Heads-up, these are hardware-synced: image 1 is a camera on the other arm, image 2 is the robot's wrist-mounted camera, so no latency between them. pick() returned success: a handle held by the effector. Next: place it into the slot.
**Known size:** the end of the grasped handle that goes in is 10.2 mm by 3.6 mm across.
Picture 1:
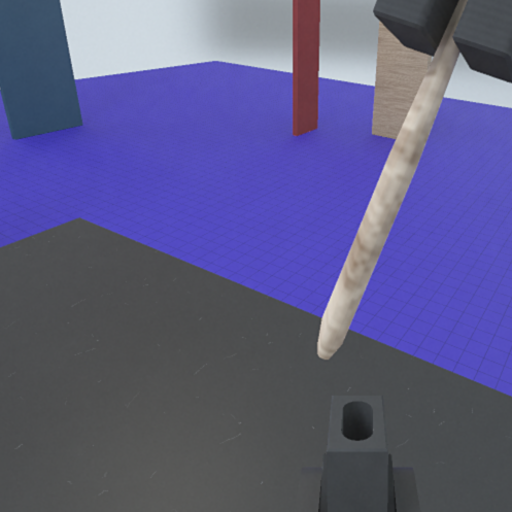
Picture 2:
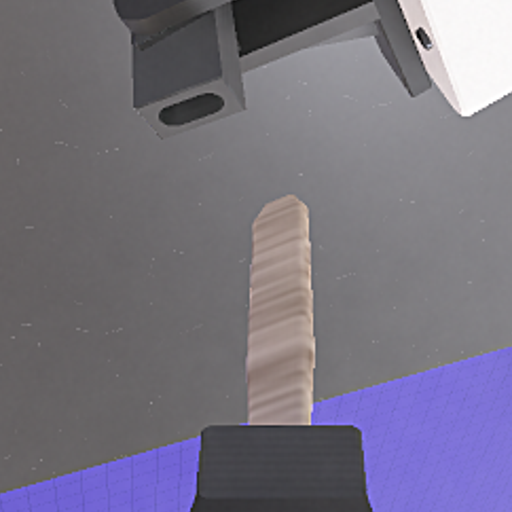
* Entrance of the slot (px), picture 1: [357, 419]
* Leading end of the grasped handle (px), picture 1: [323, 349]
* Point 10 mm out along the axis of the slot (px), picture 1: [357, 376]
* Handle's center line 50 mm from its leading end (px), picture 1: [437, 76]
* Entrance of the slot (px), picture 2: [191, 109]
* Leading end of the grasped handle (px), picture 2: [280, 203]
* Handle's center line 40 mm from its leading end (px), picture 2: [280, 388]
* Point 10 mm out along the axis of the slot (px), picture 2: [194, 152]
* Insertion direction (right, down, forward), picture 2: [-0.14, -0.72, 0.67]
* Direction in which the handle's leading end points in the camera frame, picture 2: [0.00, -0.45, 0.89]
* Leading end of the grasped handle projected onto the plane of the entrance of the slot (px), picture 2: [264, 104]
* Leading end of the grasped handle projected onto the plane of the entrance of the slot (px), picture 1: [325, 463]

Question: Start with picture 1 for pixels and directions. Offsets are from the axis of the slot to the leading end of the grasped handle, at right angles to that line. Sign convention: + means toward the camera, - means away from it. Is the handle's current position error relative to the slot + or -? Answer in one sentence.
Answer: The error is +.

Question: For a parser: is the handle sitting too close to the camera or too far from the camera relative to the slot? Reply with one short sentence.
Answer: It is too close to the camera.

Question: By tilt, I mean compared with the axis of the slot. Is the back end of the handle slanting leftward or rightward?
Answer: It slants rightward.

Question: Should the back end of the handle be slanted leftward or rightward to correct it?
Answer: It should be slanted leftward.

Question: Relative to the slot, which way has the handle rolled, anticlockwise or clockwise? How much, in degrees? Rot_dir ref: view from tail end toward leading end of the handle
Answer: Anticlockwise, 5°

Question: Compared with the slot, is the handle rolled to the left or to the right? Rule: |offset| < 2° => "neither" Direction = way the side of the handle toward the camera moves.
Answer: Right
